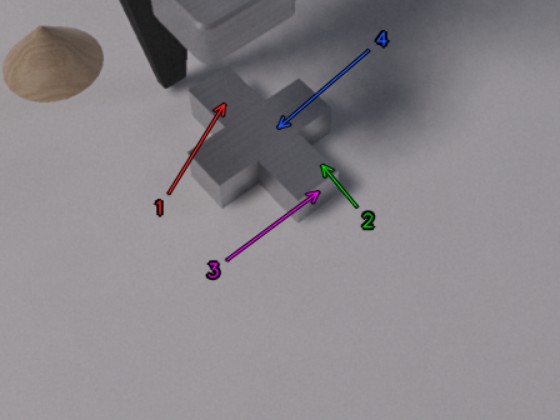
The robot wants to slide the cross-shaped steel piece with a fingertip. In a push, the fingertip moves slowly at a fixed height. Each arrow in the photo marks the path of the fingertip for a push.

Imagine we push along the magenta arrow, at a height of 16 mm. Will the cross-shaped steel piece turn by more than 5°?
Yes
